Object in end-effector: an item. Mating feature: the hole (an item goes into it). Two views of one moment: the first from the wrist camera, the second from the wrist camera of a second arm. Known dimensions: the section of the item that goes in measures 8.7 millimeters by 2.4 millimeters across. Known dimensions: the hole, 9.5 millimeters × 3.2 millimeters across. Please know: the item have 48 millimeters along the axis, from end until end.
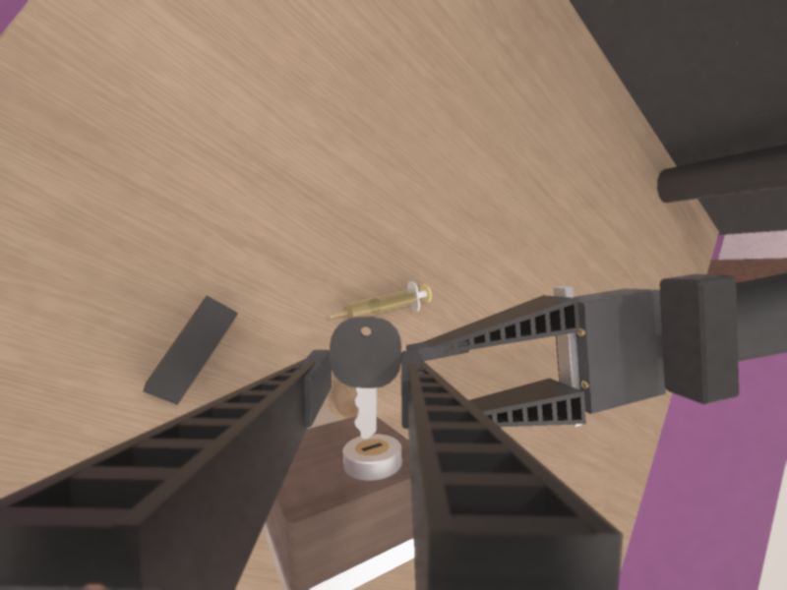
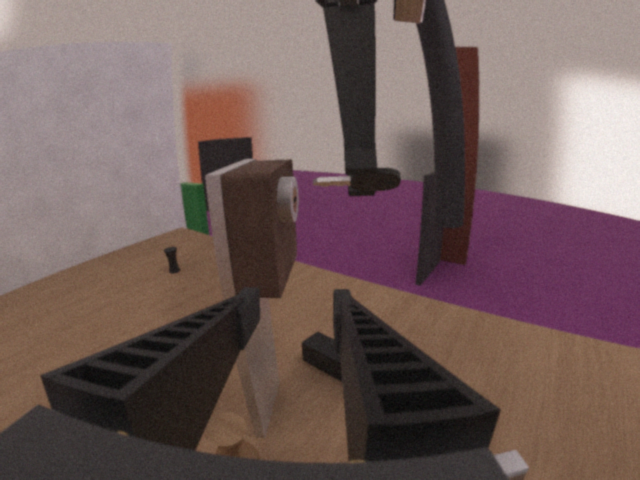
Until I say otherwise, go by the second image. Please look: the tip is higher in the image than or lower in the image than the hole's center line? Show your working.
Tip at (313, 182), hole at (294, 199)
Gap along the axis ≈ 9.6 mm
Pushed straight in, it lands at (296, 183)
Its miss has a component of 16.3 px up in the image
Scale that way ≈ 1.8 px/mm
Offset = 16.3 / 1.8 = 9.1 mm
Final answer: higher
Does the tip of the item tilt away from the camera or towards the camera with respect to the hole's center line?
away
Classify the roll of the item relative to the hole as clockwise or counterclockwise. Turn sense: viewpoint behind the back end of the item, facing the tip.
clockwise
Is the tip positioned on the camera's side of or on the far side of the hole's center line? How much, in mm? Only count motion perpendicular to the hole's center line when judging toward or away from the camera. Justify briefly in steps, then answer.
The second image: tip at (313, 182), hole at (294, 199)
The first image: tip at (364, 436), hole at (372, 447)
Let g be the gap along the axis, d the offset away from the second image's camera, and s the offset downward in the second image
s ≈ -9.1 mm
In the second image it looks 10.2 mm out along the axis: 0.99 g + 0.16 d = 10.2
In the first image it looks -2.7 mm across the axis (right is positive): -0.97 d - 0.24 s = -2.7
Solving: g = 9.5 mm, d = 5.0 mm
Final answer: far side, 5.0 mm
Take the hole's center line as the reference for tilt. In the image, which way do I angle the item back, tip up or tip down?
Tip up
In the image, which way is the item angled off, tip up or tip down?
Tip down
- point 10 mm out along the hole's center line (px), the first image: (371, 424)
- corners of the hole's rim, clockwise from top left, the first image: (360, 448), (380, 442), (383, 445), (363, 451)
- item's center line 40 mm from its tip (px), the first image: (366, 338)
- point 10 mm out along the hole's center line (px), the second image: (313, 199)
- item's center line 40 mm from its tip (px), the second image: (385, 179)
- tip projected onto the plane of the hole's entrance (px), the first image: (366, 459)
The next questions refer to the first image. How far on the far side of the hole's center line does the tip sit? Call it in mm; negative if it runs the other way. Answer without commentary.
-9.9
